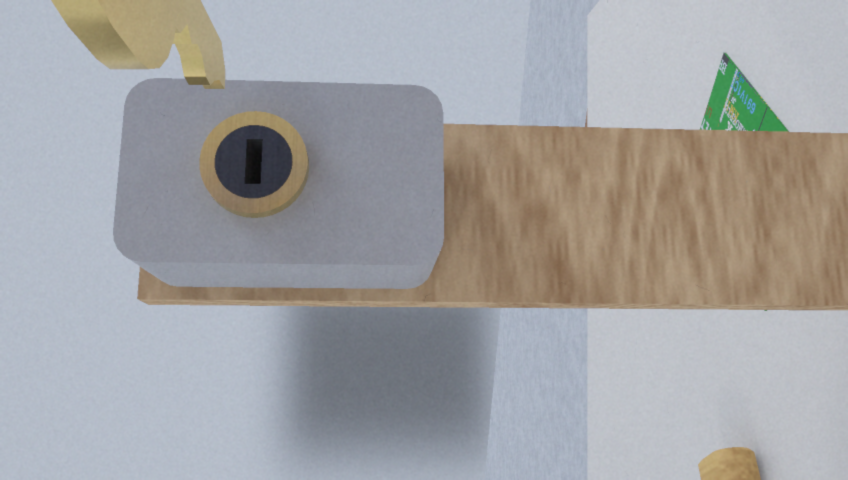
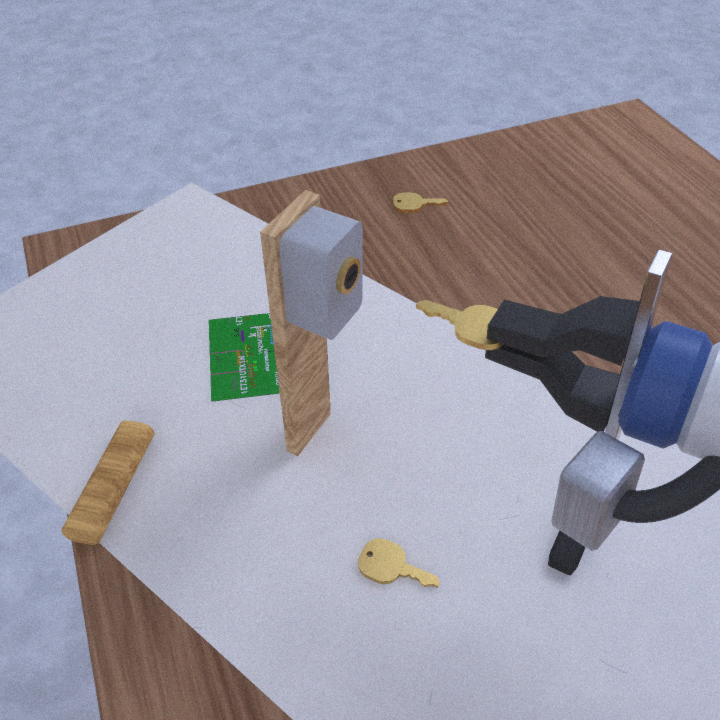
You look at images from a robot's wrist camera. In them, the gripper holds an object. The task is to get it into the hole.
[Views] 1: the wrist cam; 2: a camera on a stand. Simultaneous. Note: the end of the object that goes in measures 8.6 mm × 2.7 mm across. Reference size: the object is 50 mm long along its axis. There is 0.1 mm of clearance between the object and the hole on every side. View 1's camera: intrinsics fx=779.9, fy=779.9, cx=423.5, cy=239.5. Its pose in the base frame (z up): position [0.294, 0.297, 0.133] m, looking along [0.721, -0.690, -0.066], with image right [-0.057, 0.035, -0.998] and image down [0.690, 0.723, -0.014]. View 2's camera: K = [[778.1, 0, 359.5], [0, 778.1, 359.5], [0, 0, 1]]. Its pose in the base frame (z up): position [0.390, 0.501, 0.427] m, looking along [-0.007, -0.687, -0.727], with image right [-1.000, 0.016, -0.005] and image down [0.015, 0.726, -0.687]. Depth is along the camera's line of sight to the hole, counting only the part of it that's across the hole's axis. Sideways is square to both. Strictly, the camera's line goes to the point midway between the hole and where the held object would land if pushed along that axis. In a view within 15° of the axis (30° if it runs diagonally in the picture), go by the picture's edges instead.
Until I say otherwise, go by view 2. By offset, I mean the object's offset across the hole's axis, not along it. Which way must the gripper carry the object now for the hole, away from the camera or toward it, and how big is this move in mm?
Away from the camera, 0.8 mm.
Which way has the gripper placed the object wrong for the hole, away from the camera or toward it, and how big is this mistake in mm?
Toward the camera, 0.8 mm.
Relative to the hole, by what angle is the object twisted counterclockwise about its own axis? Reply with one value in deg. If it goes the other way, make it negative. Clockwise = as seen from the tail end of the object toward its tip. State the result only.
0
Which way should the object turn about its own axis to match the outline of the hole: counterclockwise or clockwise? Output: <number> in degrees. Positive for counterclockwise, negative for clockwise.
0
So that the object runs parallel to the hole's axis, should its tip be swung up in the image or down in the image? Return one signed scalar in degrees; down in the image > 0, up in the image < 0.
-2
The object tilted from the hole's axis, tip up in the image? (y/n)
No
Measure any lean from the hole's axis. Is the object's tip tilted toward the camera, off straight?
No.
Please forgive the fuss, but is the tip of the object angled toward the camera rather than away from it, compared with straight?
No
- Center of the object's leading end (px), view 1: (215, 80)
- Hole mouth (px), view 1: (253, 161)
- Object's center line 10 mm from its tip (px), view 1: (195, 46)
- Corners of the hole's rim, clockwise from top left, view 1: (246, 138), (262, 139), (260, 184), (244, 183)
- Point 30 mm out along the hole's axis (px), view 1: (224, 98)
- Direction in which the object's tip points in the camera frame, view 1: [-0.02, 0.23, 0.97]
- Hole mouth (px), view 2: (351, 276)
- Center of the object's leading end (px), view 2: (417, 305)
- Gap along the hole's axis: 40.4 mm
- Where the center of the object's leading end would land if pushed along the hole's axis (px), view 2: (349, 279)
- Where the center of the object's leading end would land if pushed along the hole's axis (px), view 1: (256, 170)
